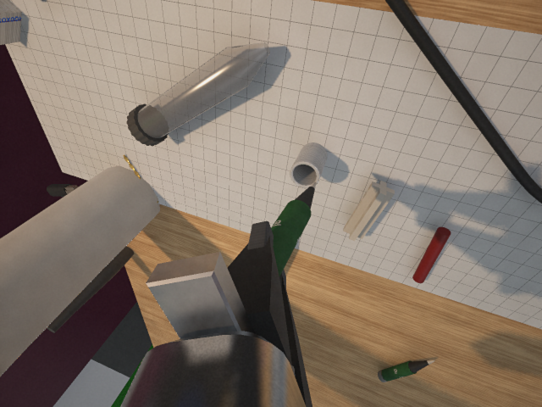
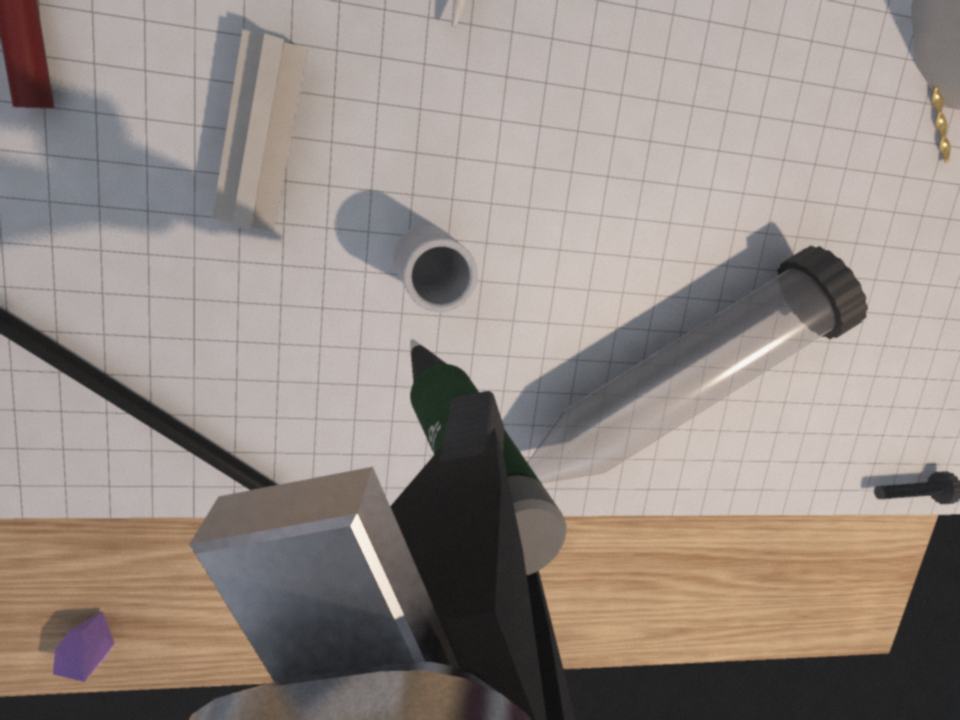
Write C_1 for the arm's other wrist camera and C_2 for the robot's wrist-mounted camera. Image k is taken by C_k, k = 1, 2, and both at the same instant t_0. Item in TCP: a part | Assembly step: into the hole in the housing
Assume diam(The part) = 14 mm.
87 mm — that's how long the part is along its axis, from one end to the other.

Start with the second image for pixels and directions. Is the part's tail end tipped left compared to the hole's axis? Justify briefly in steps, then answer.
Leading end at (412, 341)
50 mm back along its center line: (461, 429)
If it were straight, that would be at (443, 413)
The difference has a component of 18.3 px right
At about 5.09 px/mm, that's 18.3 / 5.09 = 3.6 mm
Its tail end leans asin(3.6 / 50) = 4° that way, so its leading end points left
Answer: No
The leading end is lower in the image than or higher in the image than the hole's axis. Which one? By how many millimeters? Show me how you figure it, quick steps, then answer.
Leading end at (412, 341), hole at (441, 276)
Gap along the axis ≈ 25.1 mm
Pushed straight in, it lands at (402, 317)
Its miss has a component of 39.3 px toward the bottom of the picture
Scale that way ≈ 3.35 px/mm
Offset = 39.3 / 3.35 = 11.7 mm
Answer: 11.7 mm lower
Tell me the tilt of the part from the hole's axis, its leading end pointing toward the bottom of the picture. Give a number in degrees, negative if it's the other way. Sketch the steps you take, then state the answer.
Leading end at (412, 341)
50 mm back along its center line: (461, 429)
If it were straight, that would be at (443, 413)
The difference has a component of 17.8 px toward the bottom of the picture
At about 4.74 px/mm, that's 17.8 / 4.74 = 3.8 mm
Its tail end leans asin(3.8 / 50) = 4° that way, so its leading end points toward the top of the picture
Answer: -4
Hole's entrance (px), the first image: (304, 175)
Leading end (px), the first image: (315, 183)
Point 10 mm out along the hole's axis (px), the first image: (300, 183)
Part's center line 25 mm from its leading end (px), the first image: (302, 204)
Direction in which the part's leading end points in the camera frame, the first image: [0.40, -0.52, 0.76]
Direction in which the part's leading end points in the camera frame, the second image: [-0.29, -0.37, 0.88]
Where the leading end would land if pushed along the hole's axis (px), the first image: (322, 163)
